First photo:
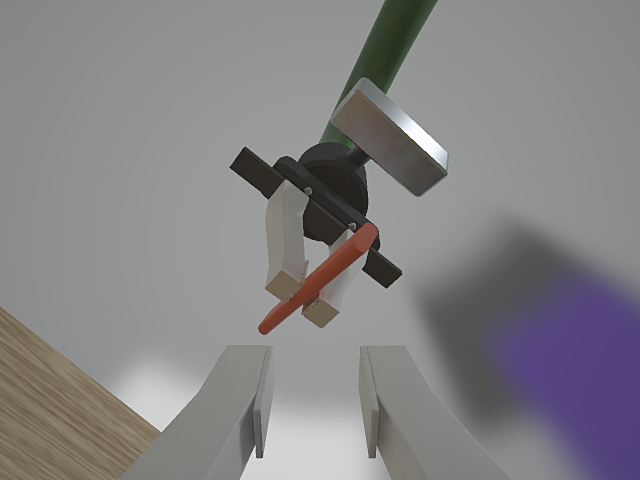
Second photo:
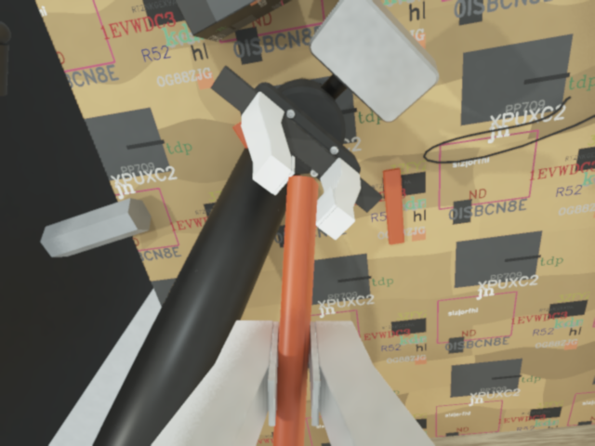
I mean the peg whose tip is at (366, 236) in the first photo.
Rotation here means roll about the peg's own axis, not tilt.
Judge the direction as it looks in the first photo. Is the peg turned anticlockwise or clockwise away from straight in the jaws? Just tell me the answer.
clockwise
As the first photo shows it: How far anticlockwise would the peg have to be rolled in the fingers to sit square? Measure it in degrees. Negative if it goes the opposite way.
10.0
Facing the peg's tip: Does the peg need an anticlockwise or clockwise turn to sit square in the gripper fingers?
anticlockwise
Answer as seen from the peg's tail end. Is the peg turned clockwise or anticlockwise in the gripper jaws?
anticlockwise
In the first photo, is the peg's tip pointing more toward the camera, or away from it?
toward
